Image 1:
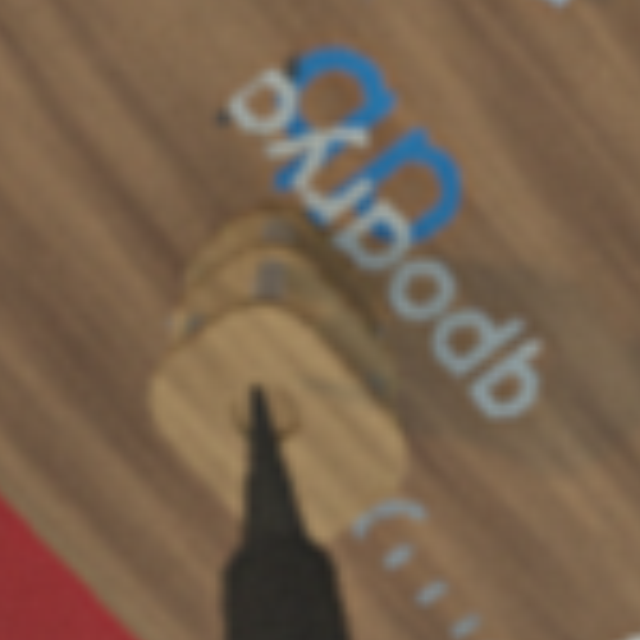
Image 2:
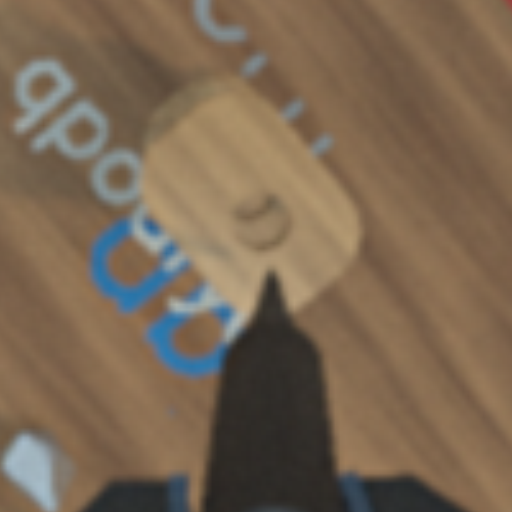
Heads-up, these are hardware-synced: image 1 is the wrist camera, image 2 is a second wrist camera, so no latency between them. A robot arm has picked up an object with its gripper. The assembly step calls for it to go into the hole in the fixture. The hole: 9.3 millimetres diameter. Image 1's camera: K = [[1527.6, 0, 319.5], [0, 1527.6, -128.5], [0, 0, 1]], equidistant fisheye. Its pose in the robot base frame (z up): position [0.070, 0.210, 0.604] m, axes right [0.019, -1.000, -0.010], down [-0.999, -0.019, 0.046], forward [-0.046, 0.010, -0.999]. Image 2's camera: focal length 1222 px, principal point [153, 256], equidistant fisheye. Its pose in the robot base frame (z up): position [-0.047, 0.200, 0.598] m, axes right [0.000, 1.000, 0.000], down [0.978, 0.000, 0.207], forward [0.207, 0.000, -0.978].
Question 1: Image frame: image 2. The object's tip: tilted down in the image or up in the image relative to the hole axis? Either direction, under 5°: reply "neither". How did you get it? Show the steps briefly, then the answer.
Tip at [271, 274]
50 mm back along its center line: [271, 367]
If it were straight, that would be at [312, 371]
The difference has a component of 3.6 px up in the image
At about 8.38 px/mm, that's 3.6 / 8.38 = 0.4 mm
Its tail end leans asin(0.4 / 50) = 0° that way
=> neither

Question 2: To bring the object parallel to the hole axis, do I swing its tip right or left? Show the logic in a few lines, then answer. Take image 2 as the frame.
Tip at [271, 274]
50 mm back along its center line: [271, 367]
If it were straight, that would be at [312, 371]
The difference has a component of 40.4 px left
At about 8.71 px/mm, that's 40.4 / 8.71 = 4.6 mm
Its tail end leans asin(4.6 / 50) = 5° that way, so its tip points right
=> left

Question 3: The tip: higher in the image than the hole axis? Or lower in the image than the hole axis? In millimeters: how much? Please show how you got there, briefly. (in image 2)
Tip at [271, 274], hole at [261, 221]
Gap along the axis ≈ 7.3 mm
Pushed straight in, it lands at [267, 264]
Its miss has a component of 42.7 px down in the image
Scale that way ≈ 6.18 px/mm
Offset = 42.7 / 6.18 = 6.9 mm
=> lower, 6.9 mm

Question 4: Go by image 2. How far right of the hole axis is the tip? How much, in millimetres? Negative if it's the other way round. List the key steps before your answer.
Tip at [271, 274], hole at [261, 221]
Gap along the axis ≈ 7.3 mm
Pushed straight in, it lands at [267, 264]
Its miss has a component of 6.7 px right
Scale that way ≈ 6.27 px/mm
Offset = 6.7 / 6.27 = 1.1 mm
=> 1.1
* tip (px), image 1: [257, 389]
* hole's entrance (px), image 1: [267, 415]
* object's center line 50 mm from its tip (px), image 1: [279, 574]
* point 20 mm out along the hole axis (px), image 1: [260, 477]
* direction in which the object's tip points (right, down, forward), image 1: [-0.08, -0.06, 1.00]
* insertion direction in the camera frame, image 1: [0.01, -0.05, 1.00]
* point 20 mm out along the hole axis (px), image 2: [273, 246]
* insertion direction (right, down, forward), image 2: [0.00, -0.21, 0.98]
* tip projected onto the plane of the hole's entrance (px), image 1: [260, 369]

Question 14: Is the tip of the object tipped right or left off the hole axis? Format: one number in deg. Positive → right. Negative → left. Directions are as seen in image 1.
-5

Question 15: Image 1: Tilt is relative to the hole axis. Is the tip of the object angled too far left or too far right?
Too far left
